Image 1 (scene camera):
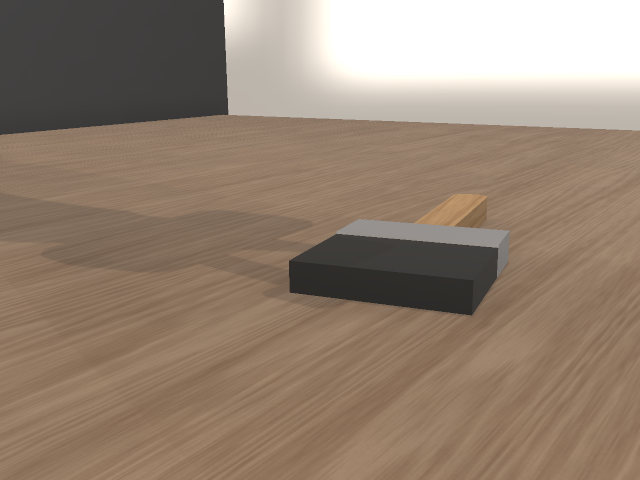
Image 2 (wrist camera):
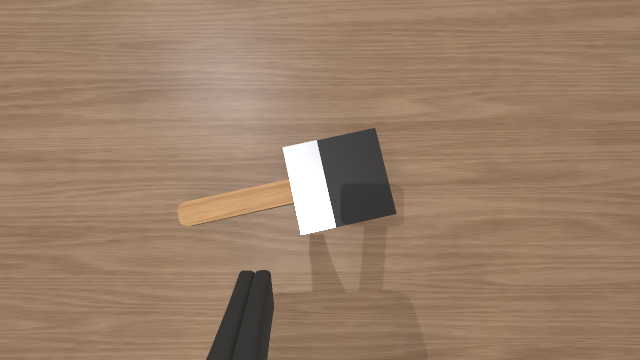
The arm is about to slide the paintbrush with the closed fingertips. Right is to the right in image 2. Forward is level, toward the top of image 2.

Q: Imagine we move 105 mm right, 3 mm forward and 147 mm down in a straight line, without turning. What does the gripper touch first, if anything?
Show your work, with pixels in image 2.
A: Path of the gripper's tip: [257, 287] to [433, 246]
Height above the table: 144 mm to -2 mm
After 174 mm, a finger hits the table at [429, 254].
Answer: The table
